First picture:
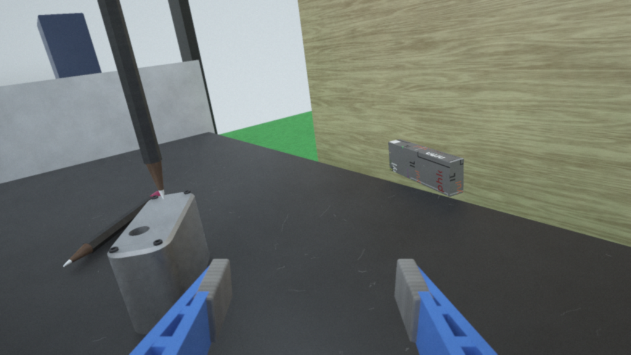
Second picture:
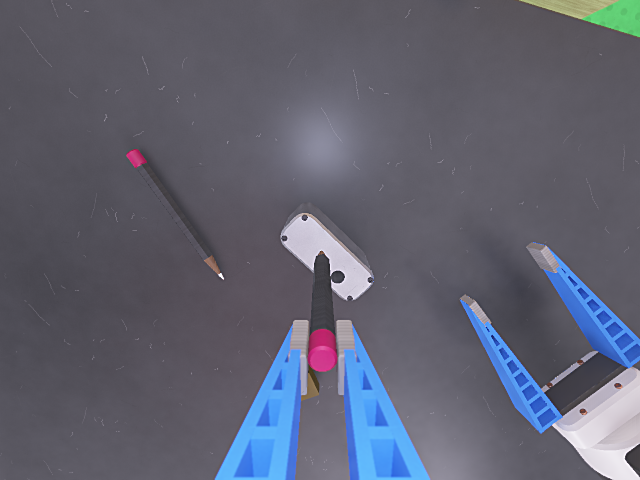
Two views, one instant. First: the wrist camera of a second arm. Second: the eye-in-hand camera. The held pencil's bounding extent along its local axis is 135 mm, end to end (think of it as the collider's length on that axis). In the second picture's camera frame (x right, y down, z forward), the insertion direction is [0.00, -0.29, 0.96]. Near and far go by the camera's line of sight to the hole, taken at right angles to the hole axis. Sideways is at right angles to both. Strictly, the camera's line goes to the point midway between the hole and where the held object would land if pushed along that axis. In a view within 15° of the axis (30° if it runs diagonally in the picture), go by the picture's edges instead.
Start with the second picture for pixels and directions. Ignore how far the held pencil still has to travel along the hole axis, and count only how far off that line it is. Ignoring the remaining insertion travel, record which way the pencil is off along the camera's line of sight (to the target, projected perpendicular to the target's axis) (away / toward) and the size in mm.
Toward, 26 mm
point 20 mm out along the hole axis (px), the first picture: [128, 199]
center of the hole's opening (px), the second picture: [337, 277]
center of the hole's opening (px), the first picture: [139, 230]
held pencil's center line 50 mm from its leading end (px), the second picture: [321, 274]

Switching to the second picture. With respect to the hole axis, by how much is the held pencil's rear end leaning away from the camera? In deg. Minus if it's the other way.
0
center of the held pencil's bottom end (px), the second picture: [321, 250]
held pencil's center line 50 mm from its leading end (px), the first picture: [142, 122]
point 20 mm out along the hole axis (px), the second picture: [339, 287]

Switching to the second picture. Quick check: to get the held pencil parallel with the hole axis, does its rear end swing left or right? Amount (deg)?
0 degrees

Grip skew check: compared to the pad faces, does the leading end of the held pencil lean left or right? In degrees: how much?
0 degrees
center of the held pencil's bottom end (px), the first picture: [163, 198]

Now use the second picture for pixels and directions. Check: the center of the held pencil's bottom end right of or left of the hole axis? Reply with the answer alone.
left

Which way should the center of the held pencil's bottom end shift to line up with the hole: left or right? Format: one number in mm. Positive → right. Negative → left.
+11
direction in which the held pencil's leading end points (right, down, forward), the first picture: [0.12, 0.94, 0.33]
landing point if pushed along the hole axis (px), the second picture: [321, 247]
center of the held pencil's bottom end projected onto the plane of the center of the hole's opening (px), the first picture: [166, 209]
